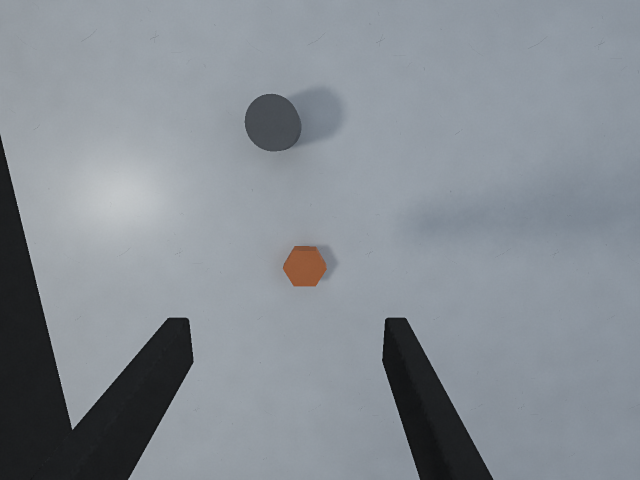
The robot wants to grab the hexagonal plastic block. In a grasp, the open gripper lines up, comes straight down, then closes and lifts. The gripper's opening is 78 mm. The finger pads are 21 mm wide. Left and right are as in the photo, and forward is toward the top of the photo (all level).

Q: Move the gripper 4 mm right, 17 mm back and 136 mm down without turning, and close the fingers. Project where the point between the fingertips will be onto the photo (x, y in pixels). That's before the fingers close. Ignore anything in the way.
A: (306, 264)

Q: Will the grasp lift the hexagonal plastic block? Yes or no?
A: Yes

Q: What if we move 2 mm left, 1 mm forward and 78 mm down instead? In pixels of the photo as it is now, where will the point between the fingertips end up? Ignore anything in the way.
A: (294, 270)

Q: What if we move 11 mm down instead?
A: (290, 326)

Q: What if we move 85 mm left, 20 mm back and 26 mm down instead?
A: (121, 348)
